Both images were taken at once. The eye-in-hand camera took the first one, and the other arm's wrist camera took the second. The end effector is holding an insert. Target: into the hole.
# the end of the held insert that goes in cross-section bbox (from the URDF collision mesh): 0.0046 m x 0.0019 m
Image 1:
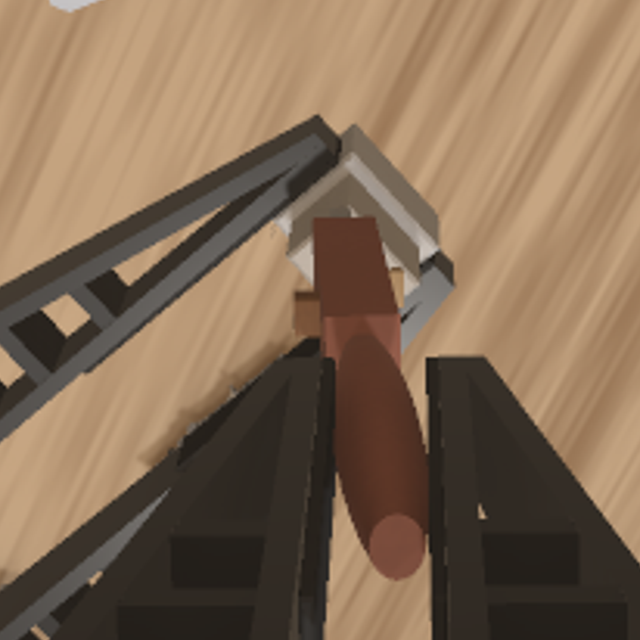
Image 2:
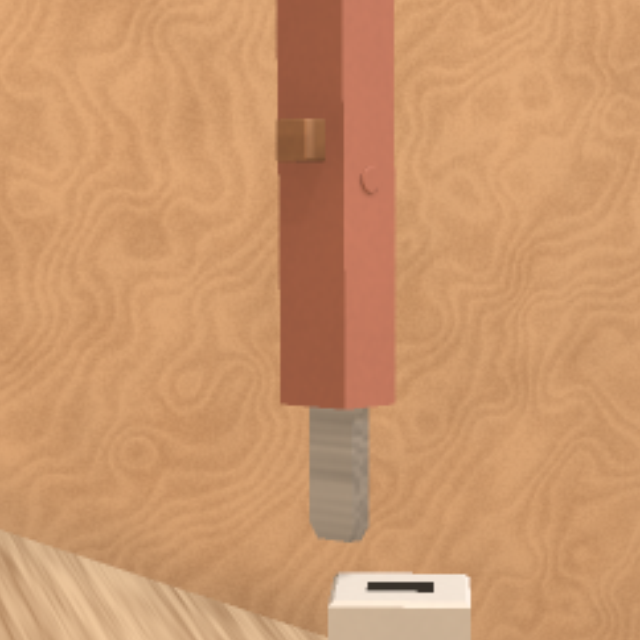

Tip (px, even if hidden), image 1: (339, 227)
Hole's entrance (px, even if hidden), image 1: (353, 271)
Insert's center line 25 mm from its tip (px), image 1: (351, 293)
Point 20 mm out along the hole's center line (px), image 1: (347, 343)
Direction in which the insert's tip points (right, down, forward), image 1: [-0.05, -0.13, 0.99]
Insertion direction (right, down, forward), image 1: [0.02, -0.21, 0.98]
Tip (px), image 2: (339, 539)
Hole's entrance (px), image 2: (400, 586)
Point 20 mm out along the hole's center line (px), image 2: (402, 332)
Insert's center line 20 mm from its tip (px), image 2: (337, 284)
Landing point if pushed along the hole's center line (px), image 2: (339, 576)
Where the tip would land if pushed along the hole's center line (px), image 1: (340, 218)

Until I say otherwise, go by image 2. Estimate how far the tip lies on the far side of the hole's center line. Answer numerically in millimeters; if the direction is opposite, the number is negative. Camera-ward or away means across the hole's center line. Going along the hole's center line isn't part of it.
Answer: 2.8

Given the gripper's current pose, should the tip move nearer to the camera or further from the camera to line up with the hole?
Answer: Nearer

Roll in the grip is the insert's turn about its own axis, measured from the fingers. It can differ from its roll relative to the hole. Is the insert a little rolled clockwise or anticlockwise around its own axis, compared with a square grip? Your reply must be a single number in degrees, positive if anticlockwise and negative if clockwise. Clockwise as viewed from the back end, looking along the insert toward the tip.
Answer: 0

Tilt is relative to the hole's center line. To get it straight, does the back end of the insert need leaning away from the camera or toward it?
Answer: Toward the camera

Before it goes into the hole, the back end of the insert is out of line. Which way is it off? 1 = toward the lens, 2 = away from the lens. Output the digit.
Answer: 2

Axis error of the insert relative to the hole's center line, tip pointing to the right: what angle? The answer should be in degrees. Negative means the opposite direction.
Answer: 1

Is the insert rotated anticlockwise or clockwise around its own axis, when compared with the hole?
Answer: Clockwise

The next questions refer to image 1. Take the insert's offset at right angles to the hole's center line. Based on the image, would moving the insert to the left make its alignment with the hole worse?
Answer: Yes

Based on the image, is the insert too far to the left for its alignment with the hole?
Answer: Yes
